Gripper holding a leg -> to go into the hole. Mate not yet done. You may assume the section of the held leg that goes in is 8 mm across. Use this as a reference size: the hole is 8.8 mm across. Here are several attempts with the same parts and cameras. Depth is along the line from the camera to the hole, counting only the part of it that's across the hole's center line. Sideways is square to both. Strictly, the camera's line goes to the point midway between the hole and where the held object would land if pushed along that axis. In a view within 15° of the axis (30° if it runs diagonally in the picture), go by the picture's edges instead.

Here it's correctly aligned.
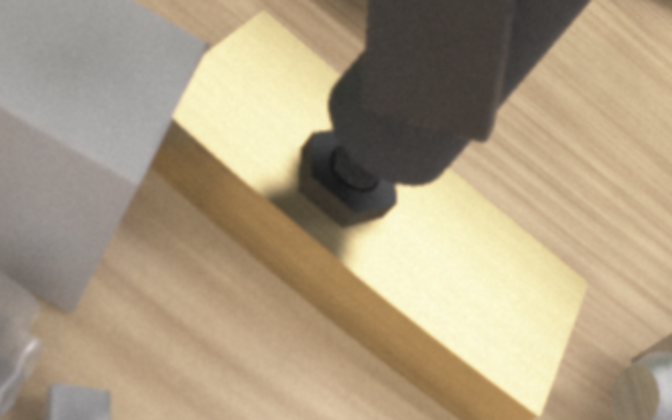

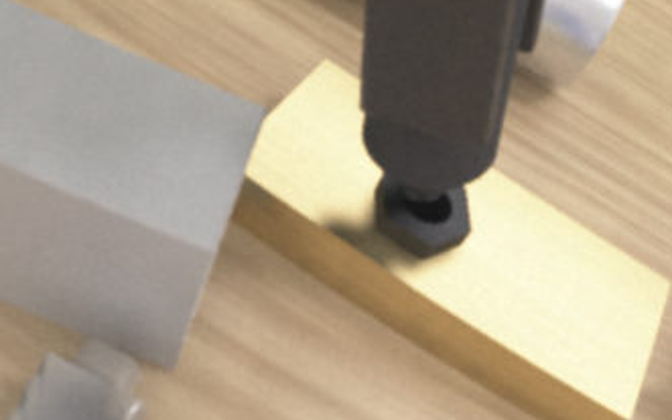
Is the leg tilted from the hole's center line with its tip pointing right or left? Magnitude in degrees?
Right, 13 degrees
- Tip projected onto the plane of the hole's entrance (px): (414, 194)

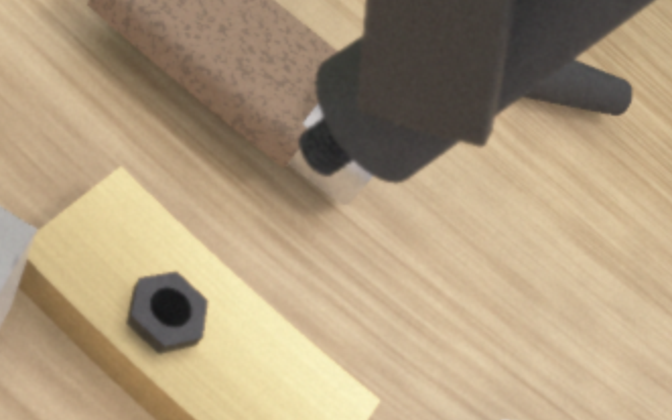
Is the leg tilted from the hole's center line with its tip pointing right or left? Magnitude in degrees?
Left, 14 degrees
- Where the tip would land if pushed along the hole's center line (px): (189, 318)

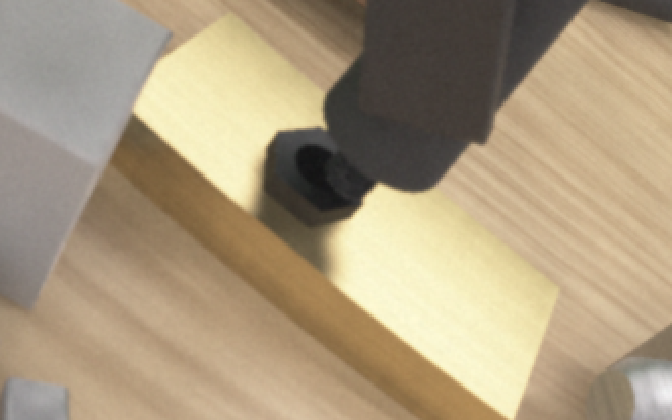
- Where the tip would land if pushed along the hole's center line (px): (343, 184)

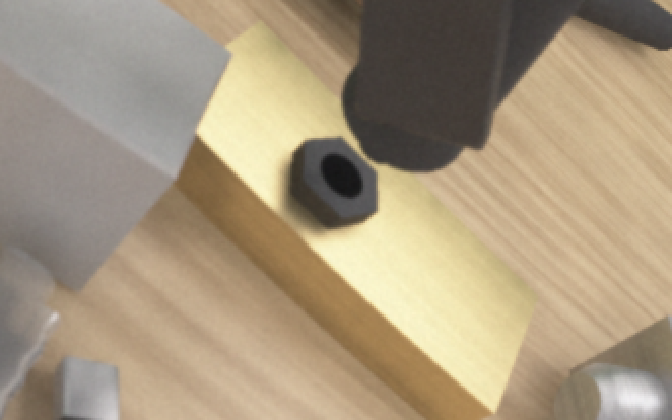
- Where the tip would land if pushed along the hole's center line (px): (343, 177)
